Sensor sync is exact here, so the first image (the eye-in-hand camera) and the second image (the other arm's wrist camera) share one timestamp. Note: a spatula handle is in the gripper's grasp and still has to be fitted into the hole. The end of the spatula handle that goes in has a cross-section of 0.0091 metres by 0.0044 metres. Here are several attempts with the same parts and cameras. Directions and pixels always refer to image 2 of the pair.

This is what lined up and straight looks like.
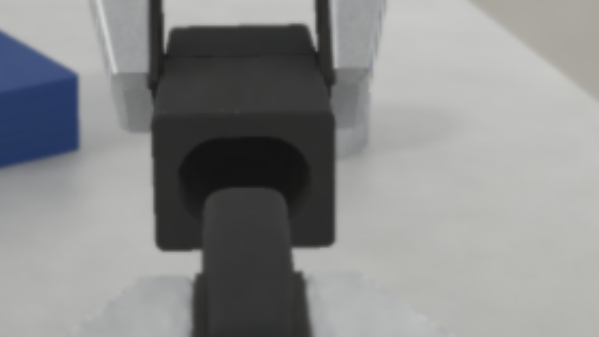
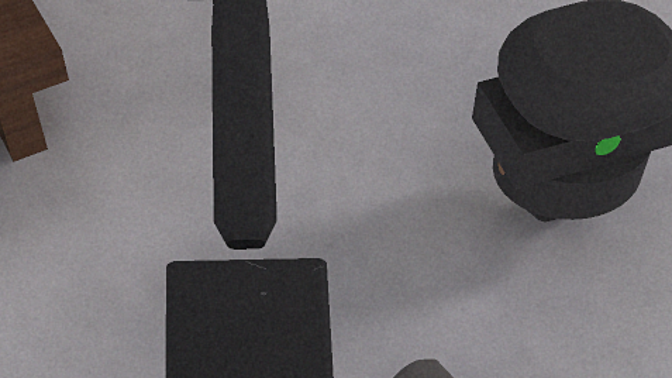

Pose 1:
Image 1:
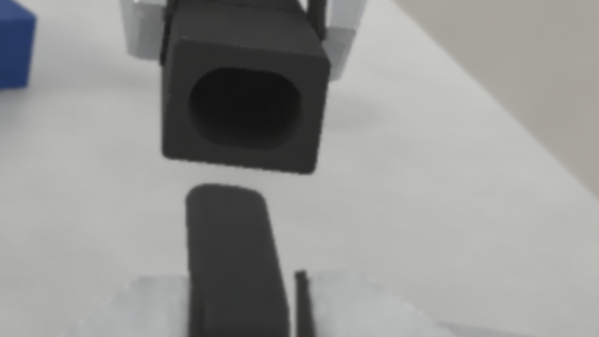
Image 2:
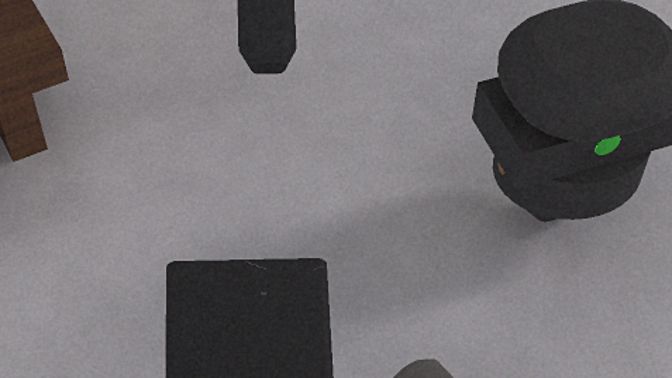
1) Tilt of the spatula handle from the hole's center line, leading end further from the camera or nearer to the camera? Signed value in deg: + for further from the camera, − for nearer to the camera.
0
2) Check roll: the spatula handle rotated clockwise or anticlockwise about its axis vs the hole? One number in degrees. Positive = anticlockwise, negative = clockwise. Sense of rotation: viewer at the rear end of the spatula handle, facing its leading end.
0
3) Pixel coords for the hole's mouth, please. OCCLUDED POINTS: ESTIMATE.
(247, 288)
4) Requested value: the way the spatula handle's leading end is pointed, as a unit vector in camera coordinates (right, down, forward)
[0.03, 0.91, -0.41]

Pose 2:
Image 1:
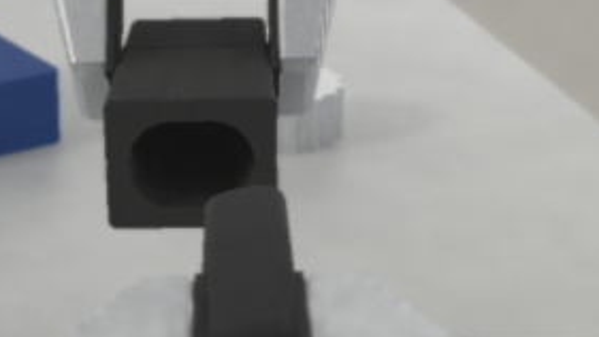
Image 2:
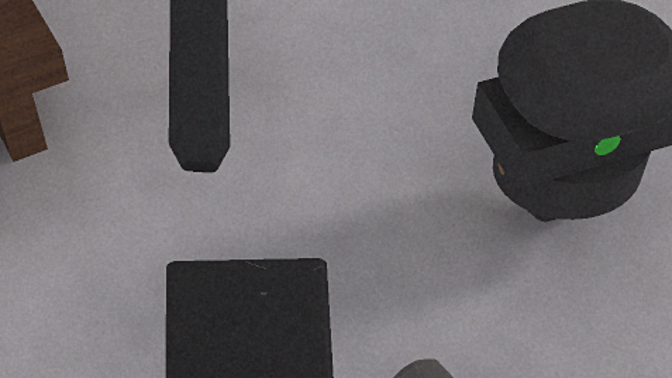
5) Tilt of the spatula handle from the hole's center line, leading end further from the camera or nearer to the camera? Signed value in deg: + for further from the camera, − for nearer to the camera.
0
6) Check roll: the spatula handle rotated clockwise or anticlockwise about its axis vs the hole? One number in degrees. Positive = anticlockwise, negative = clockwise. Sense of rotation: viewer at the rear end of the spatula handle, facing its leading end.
10
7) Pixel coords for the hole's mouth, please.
(247, 288)
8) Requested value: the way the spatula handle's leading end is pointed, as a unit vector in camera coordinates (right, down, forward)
[0.03, 0.91, -0.41]

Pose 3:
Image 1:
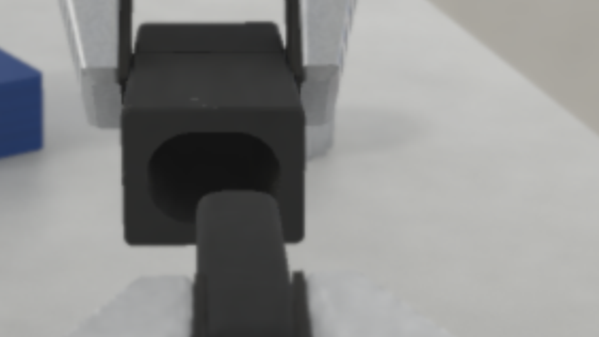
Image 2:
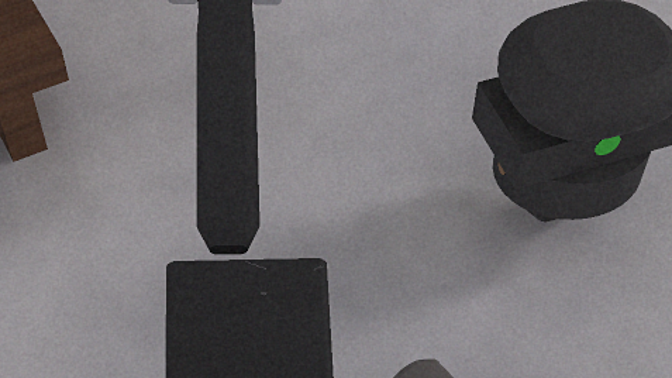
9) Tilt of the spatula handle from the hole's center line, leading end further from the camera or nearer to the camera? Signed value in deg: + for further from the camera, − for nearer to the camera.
0
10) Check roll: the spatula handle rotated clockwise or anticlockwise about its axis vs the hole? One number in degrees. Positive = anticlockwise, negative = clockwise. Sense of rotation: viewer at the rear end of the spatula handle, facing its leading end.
0
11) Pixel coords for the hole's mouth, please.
(247, 288)
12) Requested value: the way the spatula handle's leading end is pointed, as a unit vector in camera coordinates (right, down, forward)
[0.02, 0.91, -0.41]
